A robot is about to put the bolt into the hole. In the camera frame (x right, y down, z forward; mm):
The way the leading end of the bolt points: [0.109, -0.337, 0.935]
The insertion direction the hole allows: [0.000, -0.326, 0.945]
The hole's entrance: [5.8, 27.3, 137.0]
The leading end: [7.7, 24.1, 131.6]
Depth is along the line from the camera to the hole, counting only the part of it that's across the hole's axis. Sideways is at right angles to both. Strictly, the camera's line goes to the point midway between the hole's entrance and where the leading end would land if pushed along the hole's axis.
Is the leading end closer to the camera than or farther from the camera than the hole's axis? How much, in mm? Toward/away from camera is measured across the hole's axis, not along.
Closer, 4.6 mm
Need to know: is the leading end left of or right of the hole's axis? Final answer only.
Right
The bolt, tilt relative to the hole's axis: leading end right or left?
Right
